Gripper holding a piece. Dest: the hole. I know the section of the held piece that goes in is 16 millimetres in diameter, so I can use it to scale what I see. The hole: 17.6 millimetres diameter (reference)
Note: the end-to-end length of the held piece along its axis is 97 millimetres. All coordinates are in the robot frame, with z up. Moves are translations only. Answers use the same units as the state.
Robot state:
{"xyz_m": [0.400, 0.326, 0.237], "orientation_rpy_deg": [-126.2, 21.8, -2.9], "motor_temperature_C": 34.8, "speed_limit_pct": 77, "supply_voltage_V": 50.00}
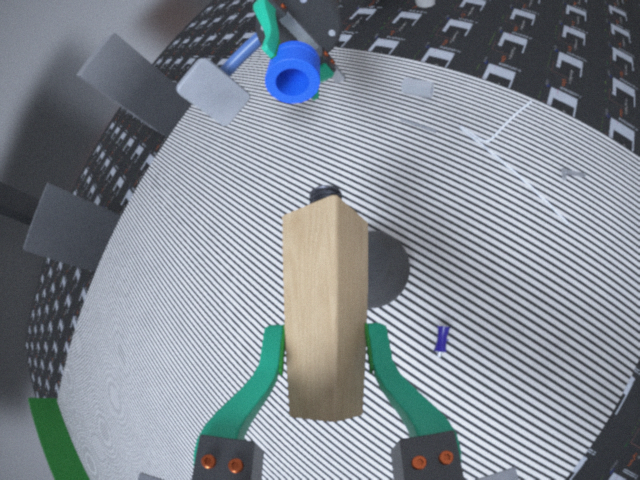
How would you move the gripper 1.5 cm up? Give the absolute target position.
[0.400, 0.326, 0.252]
